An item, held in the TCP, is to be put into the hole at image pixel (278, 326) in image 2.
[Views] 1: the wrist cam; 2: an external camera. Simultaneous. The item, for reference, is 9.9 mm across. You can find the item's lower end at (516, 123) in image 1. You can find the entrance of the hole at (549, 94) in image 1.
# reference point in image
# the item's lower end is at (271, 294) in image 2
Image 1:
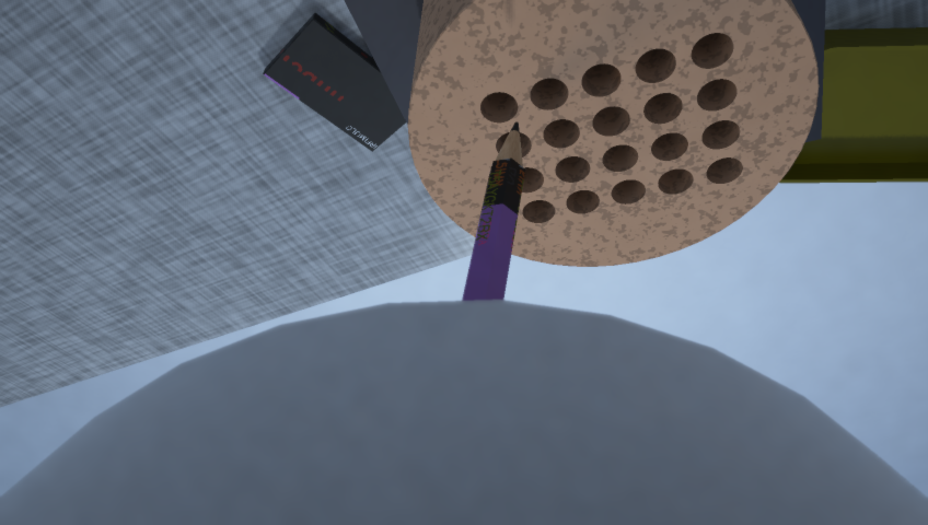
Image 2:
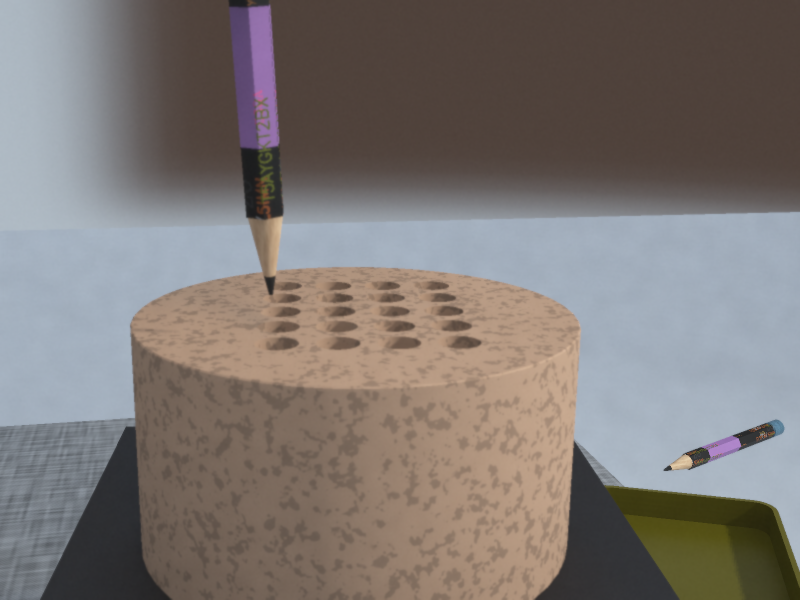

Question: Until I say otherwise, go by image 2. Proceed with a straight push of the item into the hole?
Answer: Not yet. Tilt the item's rear end 3.0° to the right and 7.1° away from the viewer, pivoting on its leading end. Move the item 2 mm to the right and 9 mm away from the viewer. Then slide it straight in.
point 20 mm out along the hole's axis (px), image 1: (552, 139)
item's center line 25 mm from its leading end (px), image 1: (504, 183)
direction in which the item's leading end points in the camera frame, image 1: [0.17, -0.74, 0.65]
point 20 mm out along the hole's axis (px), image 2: (277, 250)
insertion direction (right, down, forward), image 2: [-0.02, 0.97, 0.25]
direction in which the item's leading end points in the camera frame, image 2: [0.02, 0.93, 0.37]
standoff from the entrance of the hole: 11 mm
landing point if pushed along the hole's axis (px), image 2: (271, 337)
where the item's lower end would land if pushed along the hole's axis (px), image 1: (516, 99)
